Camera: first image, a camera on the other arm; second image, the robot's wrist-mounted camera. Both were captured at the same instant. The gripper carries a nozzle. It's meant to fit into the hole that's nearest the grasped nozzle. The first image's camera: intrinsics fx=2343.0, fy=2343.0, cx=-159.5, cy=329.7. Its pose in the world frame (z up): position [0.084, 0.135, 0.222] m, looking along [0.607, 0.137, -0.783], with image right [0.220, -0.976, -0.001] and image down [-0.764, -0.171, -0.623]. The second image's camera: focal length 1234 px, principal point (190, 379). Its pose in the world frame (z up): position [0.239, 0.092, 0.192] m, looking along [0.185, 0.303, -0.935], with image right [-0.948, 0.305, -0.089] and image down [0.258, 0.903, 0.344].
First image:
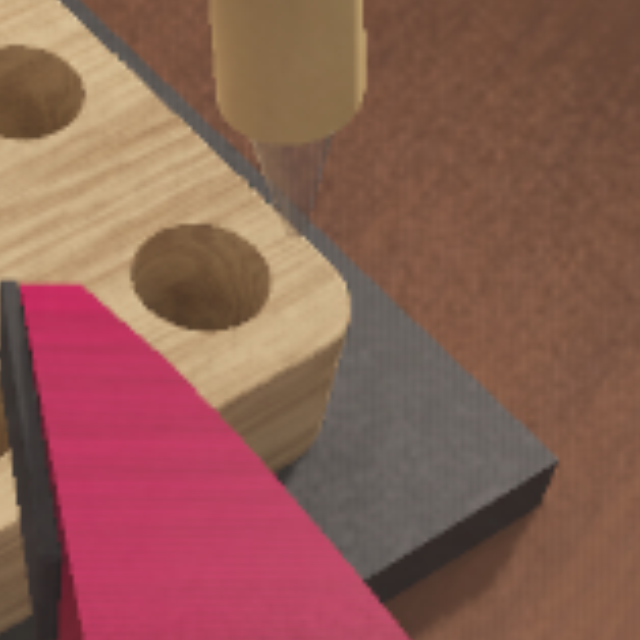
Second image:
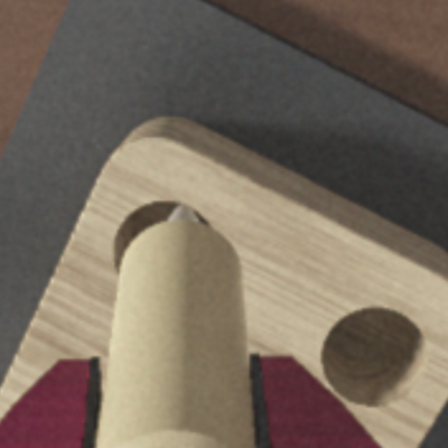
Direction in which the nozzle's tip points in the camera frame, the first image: [0.17, 0.62, 0.76]
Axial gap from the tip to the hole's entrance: 20.1 mm
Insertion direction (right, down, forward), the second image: [0.09, -0.34, 0.93]
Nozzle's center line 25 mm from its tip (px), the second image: (181, 284)
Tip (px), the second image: (183, 211)
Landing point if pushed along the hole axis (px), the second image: (195, 183)

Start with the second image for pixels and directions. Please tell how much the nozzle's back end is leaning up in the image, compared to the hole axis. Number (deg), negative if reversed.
-9

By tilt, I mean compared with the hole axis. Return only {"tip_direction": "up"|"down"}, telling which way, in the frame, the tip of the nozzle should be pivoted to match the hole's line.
{"tip_direction": "down"}

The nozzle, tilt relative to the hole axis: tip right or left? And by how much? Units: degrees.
Left, 5 degrees
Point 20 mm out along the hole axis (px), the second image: (151, 287)
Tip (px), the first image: (295, 230)

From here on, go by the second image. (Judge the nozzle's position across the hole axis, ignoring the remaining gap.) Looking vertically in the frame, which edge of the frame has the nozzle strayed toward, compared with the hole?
The top edge

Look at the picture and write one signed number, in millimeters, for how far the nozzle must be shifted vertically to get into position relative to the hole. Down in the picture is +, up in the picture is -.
+11.5 mm
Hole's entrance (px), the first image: (200, 276)
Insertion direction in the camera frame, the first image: [0.00, 0.62, 0.78]
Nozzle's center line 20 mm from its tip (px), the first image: (290, 109)
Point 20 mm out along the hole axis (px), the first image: (221, 166)
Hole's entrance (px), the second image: (166, 253)
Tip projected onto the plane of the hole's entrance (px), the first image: (270, 339)

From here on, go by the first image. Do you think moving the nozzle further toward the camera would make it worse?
Yes

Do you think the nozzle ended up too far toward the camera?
Yes
